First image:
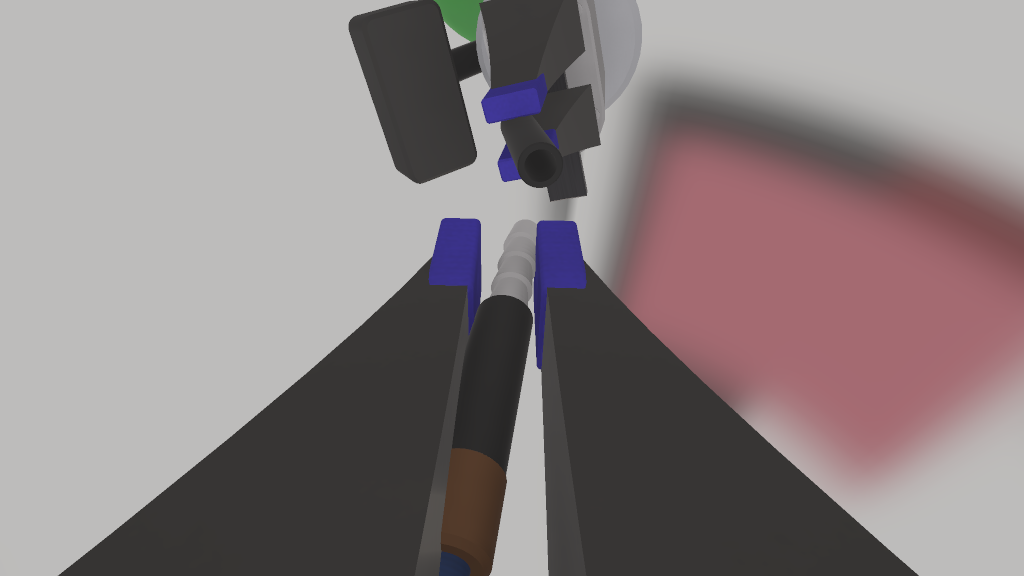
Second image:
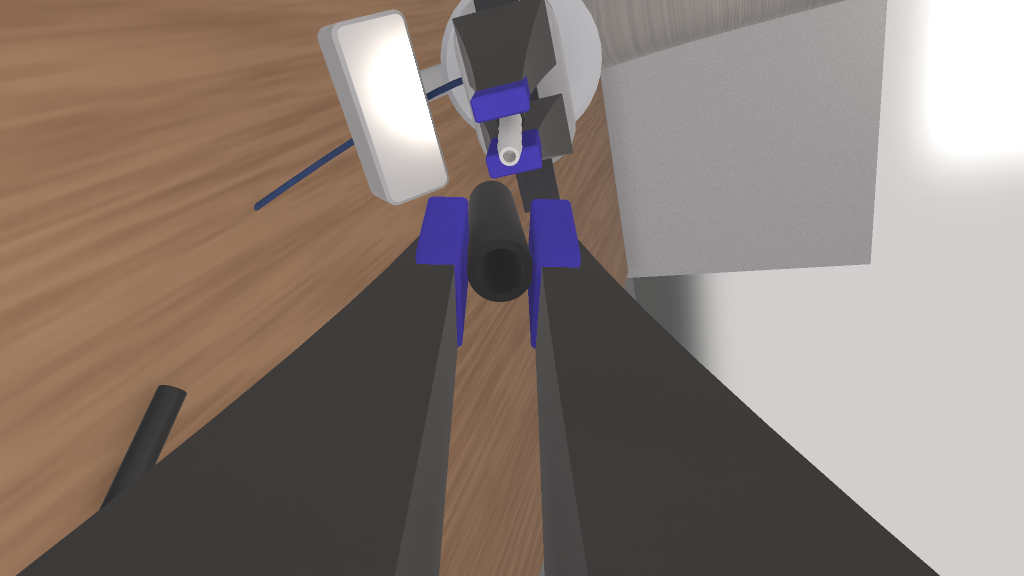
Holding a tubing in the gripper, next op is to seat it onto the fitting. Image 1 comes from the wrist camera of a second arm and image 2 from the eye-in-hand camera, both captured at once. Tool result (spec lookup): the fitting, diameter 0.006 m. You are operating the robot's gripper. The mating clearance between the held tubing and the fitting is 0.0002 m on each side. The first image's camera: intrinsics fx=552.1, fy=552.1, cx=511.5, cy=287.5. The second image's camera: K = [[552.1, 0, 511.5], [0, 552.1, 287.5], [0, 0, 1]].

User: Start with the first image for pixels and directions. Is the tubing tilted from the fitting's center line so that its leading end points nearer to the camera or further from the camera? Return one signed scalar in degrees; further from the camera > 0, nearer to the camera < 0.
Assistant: -10.2
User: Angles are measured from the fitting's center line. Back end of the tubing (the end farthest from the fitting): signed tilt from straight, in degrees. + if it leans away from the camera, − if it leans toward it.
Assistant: 10.2°
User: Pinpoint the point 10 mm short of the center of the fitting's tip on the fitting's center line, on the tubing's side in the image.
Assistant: (532, 205)
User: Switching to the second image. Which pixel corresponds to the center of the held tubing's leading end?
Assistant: (491, 202)
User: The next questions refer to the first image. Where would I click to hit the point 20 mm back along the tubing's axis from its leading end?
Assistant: (527, 143)
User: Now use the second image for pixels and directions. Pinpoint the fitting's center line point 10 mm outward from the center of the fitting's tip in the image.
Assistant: (508, 175)
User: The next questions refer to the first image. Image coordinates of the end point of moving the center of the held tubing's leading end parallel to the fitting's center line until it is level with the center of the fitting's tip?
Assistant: (528, 212)
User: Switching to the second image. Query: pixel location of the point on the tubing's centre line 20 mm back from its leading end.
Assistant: (495, 229)
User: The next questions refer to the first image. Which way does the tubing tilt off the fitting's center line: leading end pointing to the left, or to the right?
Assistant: Right
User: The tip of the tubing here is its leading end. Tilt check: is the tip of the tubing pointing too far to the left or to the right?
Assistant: right
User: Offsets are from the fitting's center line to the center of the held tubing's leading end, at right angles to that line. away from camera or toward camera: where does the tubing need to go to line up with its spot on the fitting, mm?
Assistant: away from camera, 4 mm
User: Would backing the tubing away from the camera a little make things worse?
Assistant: No
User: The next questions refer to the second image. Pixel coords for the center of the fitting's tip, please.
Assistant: (509, 156)
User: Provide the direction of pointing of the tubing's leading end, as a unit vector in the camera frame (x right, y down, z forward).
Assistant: [-0.07, -0.37, 0.93]
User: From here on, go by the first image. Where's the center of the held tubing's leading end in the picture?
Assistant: (540, 165)
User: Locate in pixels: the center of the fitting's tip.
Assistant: (526, 231)
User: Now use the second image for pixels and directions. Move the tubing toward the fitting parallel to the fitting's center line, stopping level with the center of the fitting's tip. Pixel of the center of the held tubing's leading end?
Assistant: (494, 161)
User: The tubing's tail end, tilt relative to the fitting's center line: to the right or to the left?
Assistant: Right
